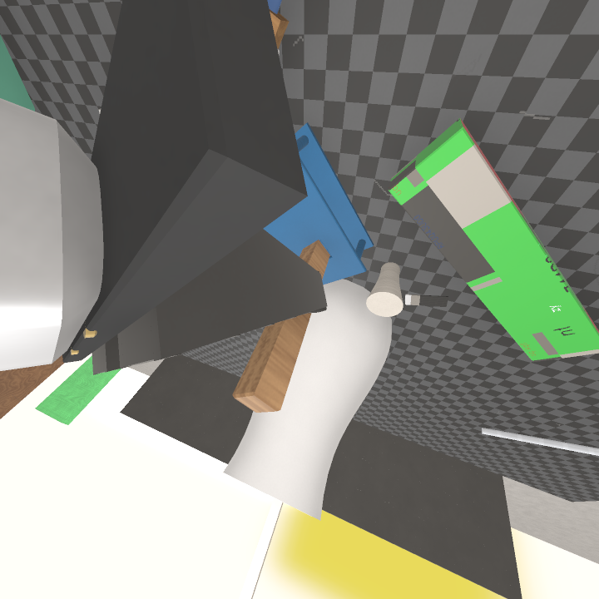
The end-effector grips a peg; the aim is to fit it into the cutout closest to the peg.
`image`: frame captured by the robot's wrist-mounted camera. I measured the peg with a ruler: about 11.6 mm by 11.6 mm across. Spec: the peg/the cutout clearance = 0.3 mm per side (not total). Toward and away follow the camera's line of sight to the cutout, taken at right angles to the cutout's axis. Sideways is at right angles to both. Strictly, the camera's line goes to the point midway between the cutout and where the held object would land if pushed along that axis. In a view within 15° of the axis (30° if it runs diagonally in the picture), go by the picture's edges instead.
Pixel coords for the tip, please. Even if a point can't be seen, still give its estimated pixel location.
x=316, y=251
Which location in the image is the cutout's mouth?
x=318, y=252
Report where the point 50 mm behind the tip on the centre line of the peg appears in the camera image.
x=292, y=310
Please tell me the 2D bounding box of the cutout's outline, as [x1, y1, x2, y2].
[304, 240, 331, 263]
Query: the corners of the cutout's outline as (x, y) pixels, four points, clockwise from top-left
x=304, y=248, x=320, y=240, x=331, y=257, x=315, y=263
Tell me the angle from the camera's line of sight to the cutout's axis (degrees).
39 degrees
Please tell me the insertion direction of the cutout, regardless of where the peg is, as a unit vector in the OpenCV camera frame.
[0.34, -0.70, 0.62]
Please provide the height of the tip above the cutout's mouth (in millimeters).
1.9 mm
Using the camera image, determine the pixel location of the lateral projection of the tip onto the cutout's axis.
x=317, y=254
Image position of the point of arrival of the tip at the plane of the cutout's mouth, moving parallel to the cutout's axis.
x=317, y=249
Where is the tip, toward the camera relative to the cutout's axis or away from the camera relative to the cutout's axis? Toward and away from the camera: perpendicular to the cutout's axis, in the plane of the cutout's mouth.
Toward
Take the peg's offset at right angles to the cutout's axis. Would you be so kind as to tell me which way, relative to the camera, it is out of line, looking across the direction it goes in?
Toward the camera
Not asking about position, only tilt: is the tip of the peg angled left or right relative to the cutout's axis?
Left
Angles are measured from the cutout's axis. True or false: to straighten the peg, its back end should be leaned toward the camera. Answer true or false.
false
